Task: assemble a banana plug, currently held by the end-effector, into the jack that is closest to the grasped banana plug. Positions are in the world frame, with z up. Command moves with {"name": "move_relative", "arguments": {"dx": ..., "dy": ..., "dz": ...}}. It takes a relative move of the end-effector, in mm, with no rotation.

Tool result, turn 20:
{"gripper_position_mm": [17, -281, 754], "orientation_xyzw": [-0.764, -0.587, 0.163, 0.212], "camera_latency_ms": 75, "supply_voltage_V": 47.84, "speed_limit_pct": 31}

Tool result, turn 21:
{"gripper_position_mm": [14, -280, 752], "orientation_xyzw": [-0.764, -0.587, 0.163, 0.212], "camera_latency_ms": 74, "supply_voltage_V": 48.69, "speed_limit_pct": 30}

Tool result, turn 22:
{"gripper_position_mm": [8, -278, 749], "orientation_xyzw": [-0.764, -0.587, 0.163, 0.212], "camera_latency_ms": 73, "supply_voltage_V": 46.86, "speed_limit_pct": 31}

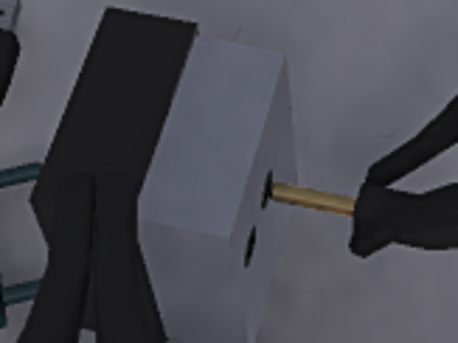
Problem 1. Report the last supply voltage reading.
46.86 V
